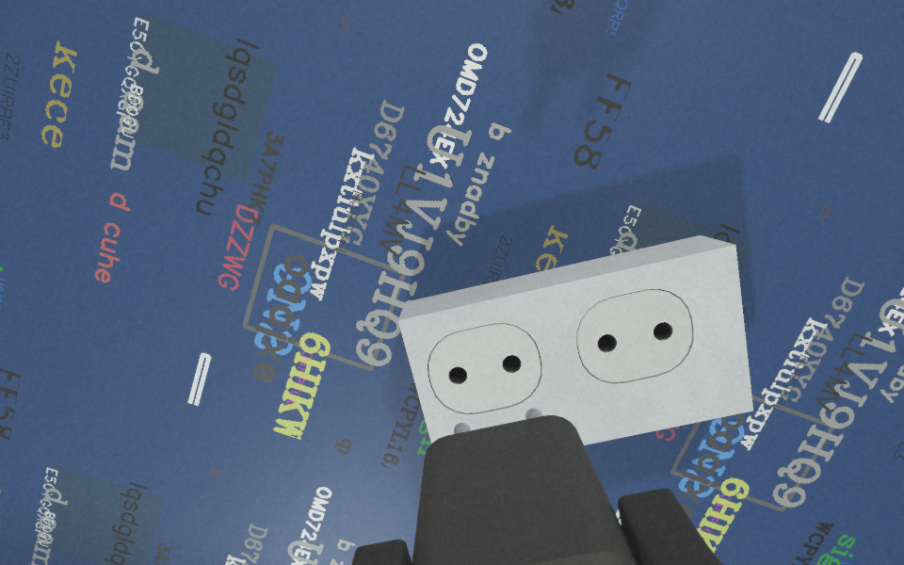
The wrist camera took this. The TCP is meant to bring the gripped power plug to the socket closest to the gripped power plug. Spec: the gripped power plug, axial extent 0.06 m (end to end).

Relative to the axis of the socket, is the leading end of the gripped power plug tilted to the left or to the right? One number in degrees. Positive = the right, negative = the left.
0
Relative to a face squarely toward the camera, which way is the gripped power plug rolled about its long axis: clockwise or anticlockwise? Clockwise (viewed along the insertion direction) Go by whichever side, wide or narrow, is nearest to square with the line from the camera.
Anticlockwise
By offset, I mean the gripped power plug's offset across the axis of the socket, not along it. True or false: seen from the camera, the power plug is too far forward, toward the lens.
True
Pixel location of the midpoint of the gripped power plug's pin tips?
(497, 422)
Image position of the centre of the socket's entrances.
(484, 369)
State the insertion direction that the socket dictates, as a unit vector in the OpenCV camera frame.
[0.01, -0.23, 0.97]
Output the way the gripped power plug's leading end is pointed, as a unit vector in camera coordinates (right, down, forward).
[0.01, -0.23, 0.97]
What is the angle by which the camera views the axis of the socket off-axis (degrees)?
23
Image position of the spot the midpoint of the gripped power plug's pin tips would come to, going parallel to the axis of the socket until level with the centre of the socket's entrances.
(487, 361)
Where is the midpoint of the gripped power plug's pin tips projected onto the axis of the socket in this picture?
(493, 433)
